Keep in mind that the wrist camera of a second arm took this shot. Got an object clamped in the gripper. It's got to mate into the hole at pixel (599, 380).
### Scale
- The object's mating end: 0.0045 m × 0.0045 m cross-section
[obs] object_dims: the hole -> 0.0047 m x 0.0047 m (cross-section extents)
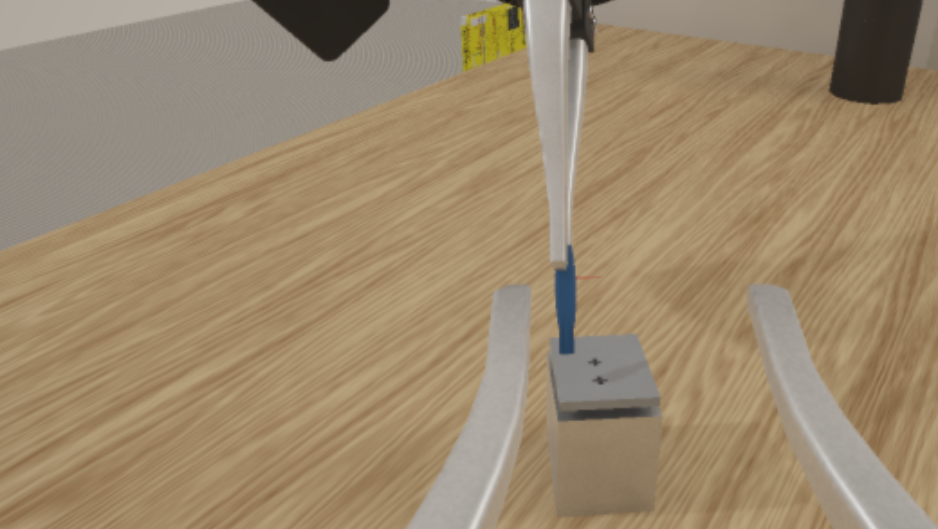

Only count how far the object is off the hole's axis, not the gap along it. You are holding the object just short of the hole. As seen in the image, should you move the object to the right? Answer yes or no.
Yes
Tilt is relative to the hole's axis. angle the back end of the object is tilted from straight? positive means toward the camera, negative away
-34°
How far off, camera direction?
1.8 mm too close to the camera.
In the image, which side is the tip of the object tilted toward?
Right
